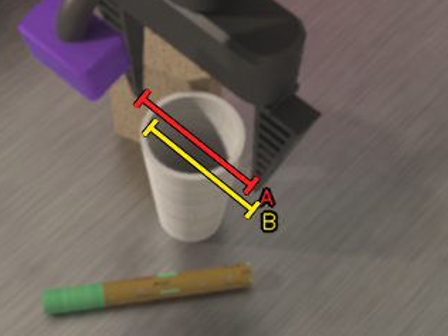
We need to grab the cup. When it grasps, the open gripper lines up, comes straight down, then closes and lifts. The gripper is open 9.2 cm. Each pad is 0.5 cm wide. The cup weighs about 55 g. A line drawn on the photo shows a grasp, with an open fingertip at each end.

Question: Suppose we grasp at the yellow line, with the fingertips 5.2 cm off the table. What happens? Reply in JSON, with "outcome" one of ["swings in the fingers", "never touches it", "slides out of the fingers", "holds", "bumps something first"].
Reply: {"outcome": "holds"}
